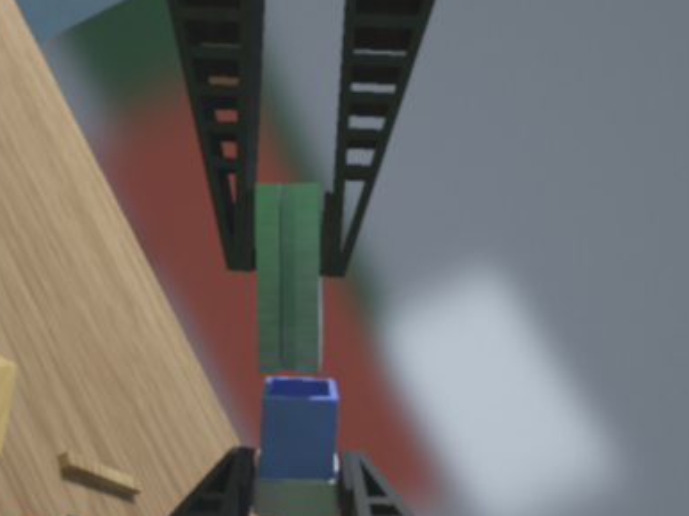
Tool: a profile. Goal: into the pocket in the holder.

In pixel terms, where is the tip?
(291, 366)
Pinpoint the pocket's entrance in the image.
(299, 387)
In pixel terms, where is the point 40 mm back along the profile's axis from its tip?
(290, 208)
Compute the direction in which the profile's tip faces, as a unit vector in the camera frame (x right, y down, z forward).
[-0.01, 0.98, 0.18]
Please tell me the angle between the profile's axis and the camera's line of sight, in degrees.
75°
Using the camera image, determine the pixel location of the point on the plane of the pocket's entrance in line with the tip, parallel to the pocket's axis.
(290, 386)
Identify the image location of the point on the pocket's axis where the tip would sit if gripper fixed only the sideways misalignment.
(300, 366)
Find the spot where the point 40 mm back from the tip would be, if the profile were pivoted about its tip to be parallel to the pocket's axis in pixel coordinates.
(296, 208)
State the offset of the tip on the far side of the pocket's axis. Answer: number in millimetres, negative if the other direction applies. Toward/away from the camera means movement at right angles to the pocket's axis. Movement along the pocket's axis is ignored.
0
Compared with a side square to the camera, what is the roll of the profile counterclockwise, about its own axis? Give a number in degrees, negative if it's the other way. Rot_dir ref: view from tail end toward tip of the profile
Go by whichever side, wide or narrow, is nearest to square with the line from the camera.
-6
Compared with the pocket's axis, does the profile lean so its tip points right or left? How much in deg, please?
right, 2°
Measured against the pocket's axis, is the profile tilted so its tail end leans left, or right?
left
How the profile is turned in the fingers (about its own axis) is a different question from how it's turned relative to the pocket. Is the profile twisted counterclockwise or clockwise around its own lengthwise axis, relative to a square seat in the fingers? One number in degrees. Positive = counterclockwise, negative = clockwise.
0
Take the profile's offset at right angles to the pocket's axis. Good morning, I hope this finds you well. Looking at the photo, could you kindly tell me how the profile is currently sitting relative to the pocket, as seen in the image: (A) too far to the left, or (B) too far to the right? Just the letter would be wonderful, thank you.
A
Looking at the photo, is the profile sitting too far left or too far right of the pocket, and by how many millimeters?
Too far left, 2 mm
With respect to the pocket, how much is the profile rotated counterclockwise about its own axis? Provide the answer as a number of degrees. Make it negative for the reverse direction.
-5
